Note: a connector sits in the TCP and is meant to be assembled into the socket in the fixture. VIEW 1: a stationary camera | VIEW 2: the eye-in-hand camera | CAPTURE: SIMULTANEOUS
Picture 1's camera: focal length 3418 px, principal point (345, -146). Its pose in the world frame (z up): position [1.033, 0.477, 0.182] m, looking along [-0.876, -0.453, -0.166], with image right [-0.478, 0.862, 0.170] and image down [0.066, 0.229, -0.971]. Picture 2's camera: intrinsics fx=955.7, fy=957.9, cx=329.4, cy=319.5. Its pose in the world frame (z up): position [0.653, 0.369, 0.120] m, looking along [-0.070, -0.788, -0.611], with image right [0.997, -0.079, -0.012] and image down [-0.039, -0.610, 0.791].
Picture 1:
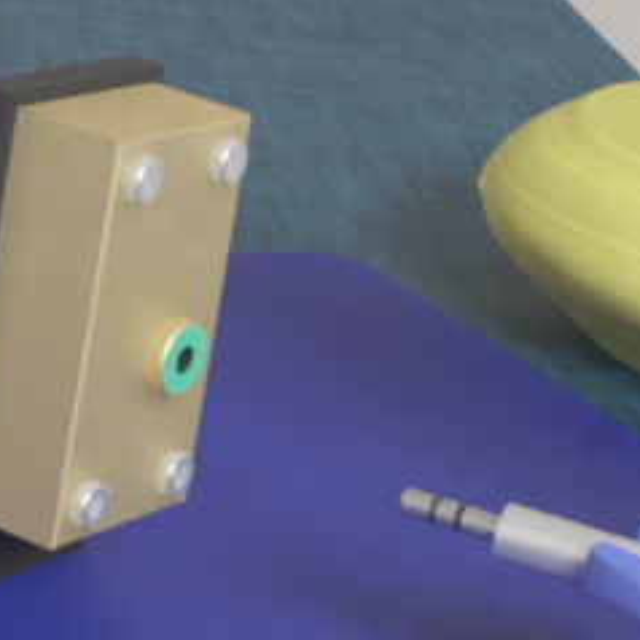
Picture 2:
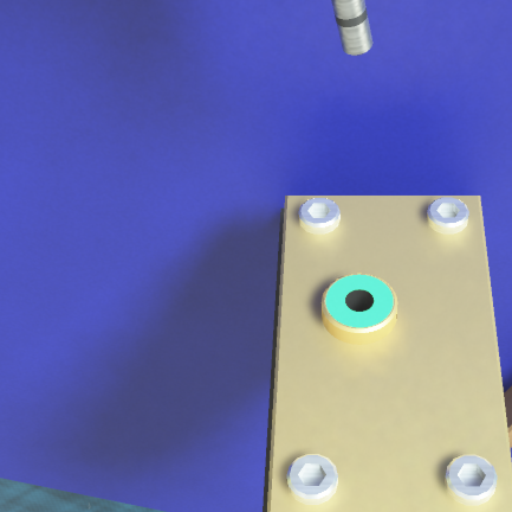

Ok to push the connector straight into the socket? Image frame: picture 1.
No. Swing the connector's back end 4° down in the image and 10° closer to the camera, pivoting on its tip. Shift the connector 6.7 mm up in the image and 3.1 mm closer to the camera. Then push it straight in.
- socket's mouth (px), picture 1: (184, 360)
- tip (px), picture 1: (402, 499)
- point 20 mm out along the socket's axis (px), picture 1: (307, 407)
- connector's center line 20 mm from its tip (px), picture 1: (547, 545)
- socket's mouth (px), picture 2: (359, 300)
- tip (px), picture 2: (358, 48)
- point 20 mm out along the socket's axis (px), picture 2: (361, 197)
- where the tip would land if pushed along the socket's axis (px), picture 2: (356, 260)
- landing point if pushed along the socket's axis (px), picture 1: (177, 411)
